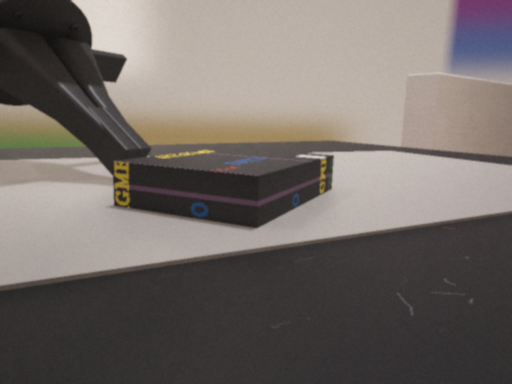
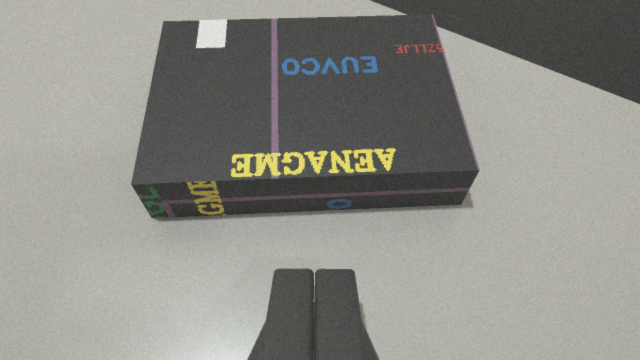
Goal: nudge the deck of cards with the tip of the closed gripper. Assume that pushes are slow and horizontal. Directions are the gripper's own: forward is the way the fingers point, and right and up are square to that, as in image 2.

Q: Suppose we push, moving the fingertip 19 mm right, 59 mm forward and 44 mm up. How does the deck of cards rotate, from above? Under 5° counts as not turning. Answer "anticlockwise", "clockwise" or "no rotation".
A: anticlockwise

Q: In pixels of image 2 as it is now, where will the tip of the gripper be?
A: [375, 76]
